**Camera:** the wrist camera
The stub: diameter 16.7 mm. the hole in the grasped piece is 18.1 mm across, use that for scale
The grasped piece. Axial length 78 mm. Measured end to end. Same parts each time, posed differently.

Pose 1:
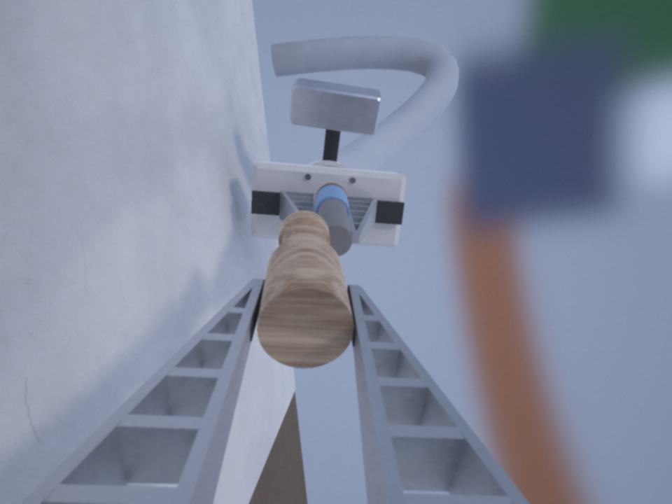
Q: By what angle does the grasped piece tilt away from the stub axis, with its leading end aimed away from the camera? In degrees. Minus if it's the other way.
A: 0
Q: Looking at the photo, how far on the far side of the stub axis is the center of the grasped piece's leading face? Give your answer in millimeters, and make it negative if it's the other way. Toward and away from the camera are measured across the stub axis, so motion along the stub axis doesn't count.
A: -4
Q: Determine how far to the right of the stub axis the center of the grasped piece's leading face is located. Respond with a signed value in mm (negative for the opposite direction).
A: -15
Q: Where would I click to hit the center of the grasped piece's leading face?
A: x=304, y=233
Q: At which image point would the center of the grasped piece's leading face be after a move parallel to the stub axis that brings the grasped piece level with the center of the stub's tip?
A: x=304, y=232

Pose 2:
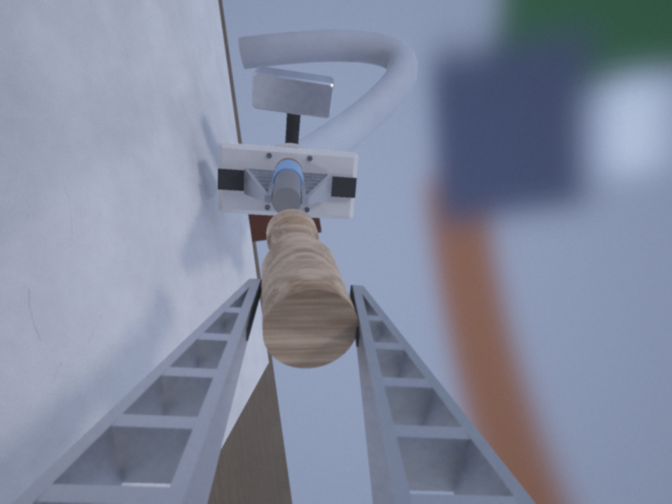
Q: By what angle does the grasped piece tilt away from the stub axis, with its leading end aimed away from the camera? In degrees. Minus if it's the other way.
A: 0
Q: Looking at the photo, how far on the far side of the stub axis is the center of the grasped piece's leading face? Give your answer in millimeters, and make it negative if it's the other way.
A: +1
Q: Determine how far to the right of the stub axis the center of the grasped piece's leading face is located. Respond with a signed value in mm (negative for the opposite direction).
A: +3
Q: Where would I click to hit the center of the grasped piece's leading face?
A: x=291, y=232
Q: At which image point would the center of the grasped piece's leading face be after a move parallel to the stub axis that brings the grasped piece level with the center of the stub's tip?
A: x=292, y=204
